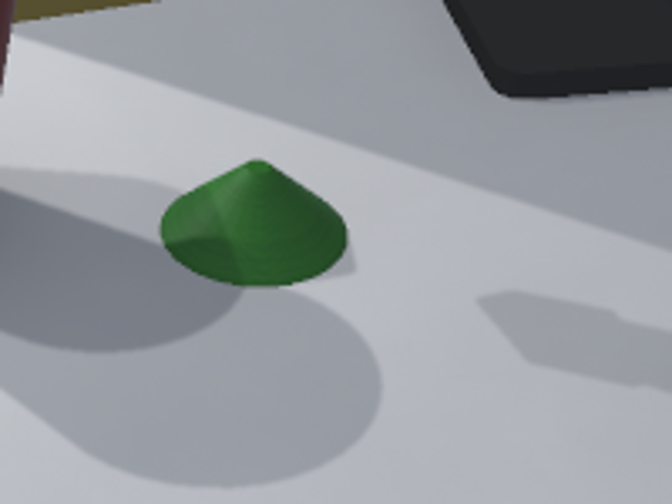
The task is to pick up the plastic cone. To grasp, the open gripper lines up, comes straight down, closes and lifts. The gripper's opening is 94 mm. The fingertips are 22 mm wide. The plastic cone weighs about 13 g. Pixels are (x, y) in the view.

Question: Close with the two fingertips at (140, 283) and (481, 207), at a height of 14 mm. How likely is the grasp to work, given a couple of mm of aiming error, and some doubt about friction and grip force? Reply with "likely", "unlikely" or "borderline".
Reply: unlikely
